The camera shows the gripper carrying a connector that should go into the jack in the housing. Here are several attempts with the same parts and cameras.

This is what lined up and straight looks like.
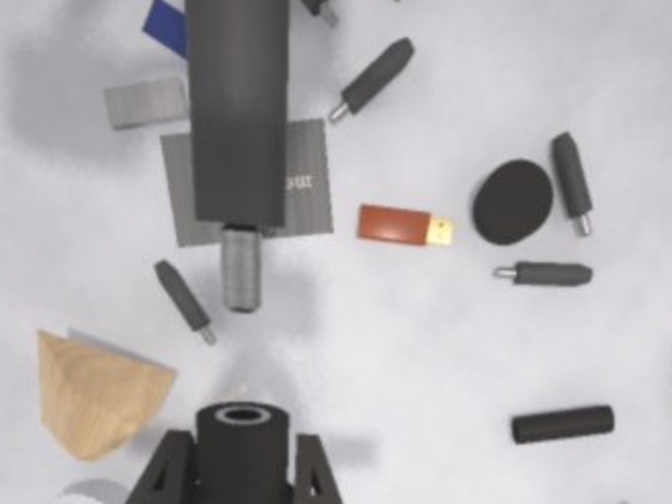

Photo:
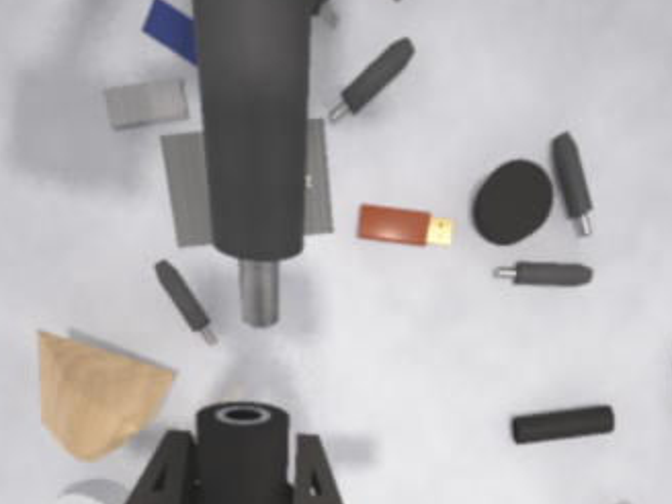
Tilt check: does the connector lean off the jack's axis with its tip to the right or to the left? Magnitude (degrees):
2° right
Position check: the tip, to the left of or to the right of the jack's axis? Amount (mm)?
3 mm right
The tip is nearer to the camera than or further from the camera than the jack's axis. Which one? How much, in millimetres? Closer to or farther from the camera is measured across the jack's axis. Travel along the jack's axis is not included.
1 mm further
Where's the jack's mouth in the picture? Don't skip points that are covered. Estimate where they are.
(243, 415)

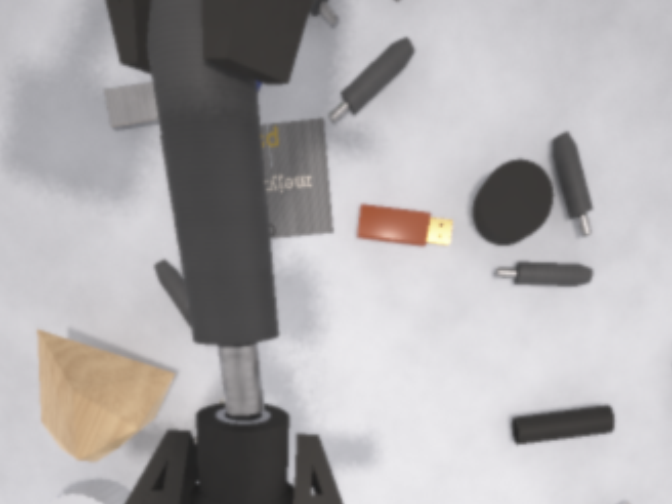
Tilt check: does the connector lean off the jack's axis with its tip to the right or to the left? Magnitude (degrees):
6° right
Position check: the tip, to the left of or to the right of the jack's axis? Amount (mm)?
0 mm
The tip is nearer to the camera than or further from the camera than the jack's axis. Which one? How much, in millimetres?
4 mm nearer
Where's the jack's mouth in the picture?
(243, 415)

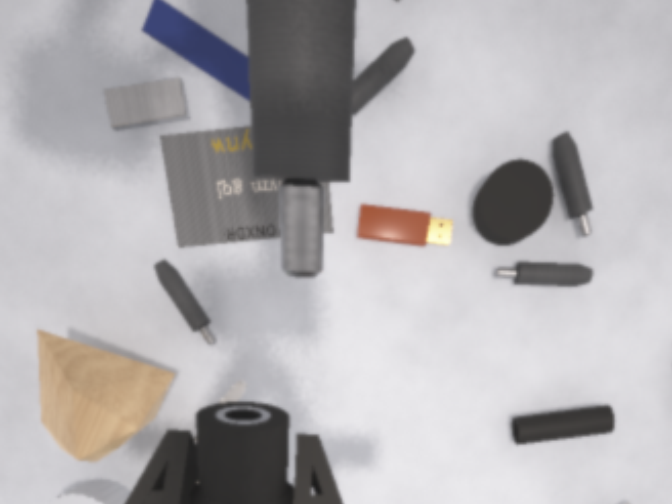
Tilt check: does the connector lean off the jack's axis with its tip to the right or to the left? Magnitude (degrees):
2° right
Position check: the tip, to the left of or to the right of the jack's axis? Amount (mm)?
8 mm right
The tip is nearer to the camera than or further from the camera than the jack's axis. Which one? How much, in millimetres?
4 mm nearer
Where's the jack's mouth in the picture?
(243, 415)

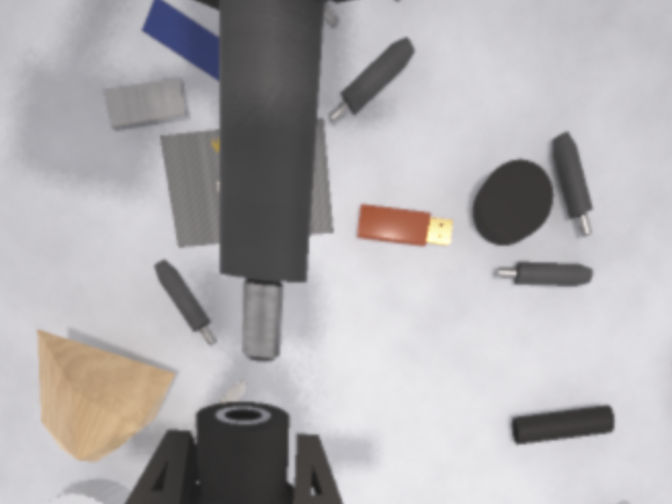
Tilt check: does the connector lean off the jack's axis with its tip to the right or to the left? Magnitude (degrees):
2° left
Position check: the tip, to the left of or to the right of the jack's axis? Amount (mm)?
3 mm right
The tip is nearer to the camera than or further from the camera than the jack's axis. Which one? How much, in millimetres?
2 mm nearer
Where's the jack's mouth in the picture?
(243, 415)

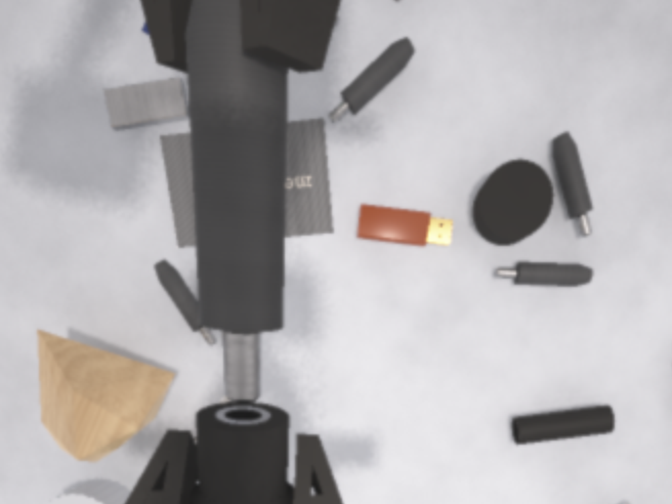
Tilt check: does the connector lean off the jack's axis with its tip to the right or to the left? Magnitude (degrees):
0°
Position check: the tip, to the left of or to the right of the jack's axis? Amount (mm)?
0 mm
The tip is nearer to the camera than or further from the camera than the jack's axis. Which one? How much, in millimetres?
0 mm
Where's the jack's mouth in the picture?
(243, 415)

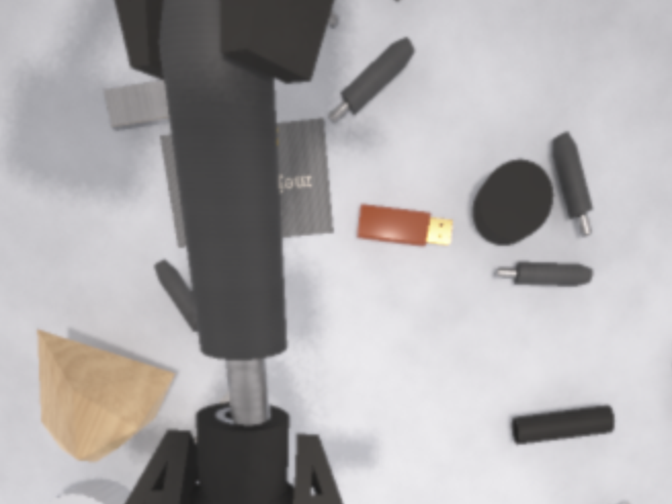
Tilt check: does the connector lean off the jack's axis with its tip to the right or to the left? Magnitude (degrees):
4° right
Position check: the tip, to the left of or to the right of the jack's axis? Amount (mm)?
1 mm right
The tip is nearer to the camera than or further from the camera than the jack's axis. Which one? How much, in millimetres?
4 mm nearer
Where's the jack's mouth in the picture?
(243, 415)

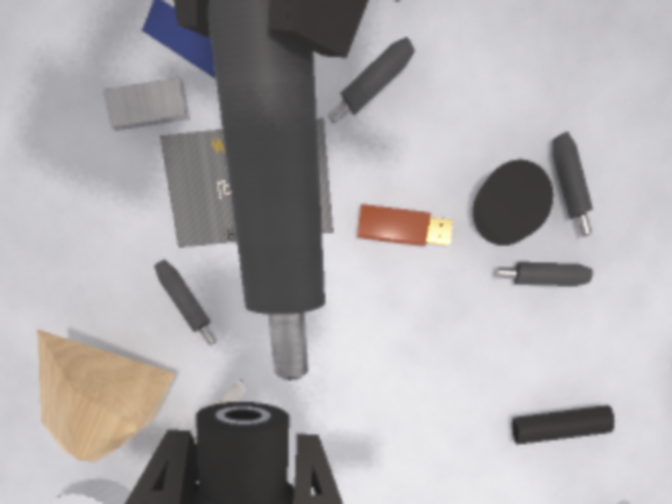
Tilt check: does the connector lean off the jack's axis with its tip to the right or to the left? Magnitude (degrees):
6° right
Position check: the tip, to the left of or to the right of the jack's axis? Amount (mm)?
7 mm right
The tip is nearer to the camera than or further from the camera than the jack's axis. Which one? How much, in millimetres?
3 mm further
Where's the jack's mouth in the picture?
(243, 415)
